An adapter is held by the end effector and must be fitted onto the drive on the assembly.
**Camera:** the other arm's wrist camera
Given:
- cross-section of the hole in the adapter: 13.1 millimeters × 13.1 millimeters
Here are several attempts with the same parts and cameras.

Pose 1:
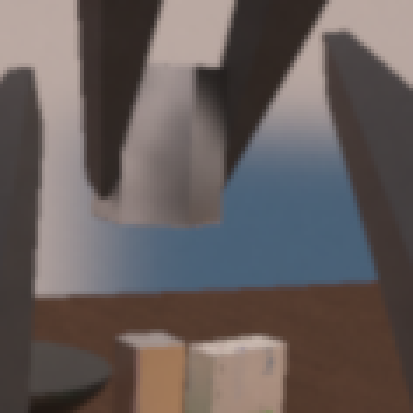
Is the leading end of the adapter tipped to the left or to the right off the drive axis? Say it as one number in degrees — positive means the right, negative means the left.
0
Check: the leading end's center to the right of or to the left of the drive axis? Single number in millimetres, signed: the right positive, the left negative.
0.0

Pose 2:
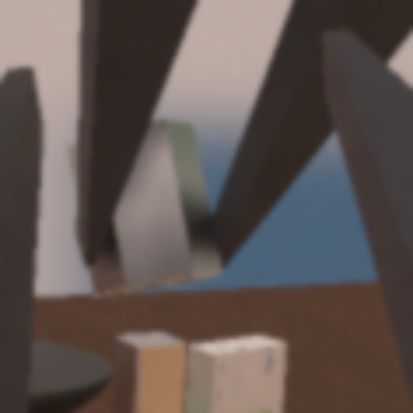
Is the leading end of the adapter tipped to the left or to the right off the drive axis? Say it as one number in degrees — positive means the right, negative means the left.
+13
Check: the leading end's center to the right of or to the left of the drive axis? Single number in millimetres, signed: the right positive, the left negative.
+1.2

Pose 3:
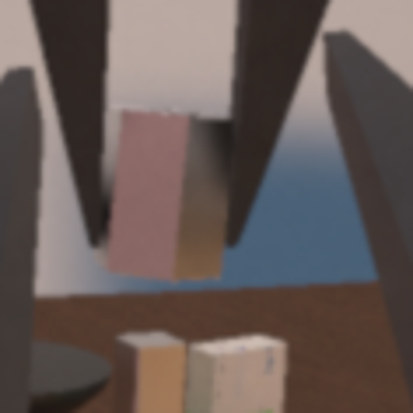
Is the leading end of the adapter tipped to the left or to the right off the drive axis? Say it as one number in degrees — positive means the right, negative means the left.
-3
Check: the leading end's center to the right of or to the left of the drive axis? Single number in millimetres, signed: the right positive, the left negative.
+0.5

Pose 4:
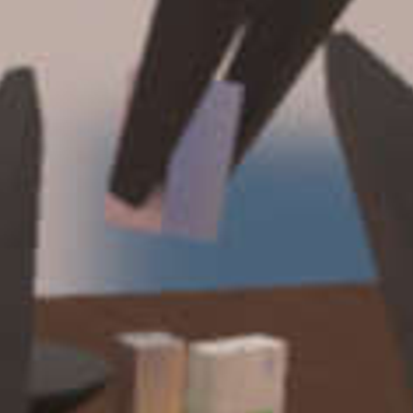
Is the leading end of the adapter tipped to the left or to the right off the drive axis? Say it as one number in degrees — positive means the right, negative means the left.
-8
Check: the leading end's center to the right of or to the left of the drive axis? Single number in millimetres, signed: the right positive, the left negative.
+1.0

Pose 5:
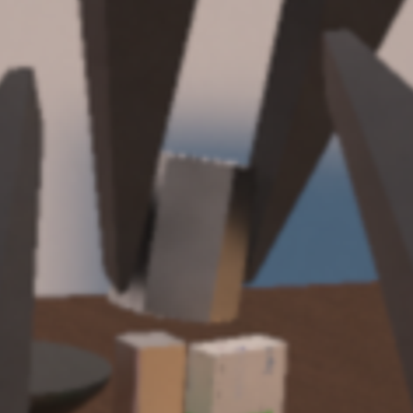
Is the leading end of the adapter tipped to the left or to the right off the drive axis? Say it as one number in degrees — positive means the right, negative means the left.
-6
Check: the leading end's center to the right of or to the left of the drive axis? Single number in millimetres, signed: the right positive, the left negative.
+4.6

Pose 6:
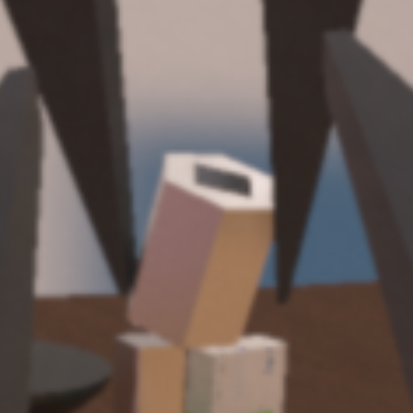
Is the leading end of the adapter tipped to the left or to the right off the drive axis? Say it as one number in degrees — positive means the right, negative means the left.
-12
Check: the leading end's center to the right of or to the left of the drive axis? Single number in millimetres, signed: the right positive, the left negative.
+7.1

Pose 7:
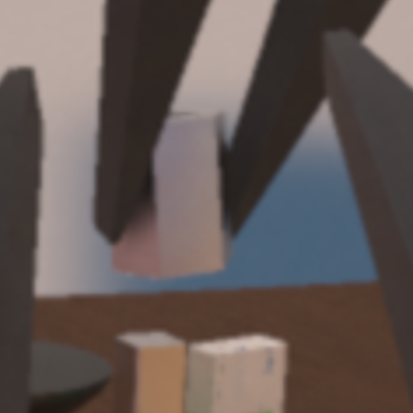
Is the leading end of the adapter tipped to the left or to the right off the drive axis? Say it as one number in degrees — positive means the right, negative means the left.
+6
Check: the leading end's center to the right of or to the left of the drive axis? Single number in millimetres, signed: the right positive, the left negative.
+4.6

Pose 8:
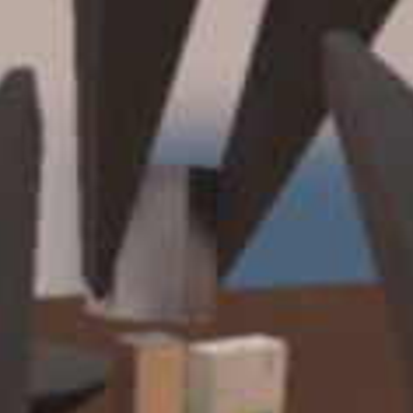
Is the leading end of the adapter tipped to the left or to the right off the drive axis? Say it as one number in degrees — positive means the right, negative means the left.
0
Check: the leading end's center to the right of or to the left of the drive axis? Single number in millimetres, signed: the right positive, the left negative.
-0.6
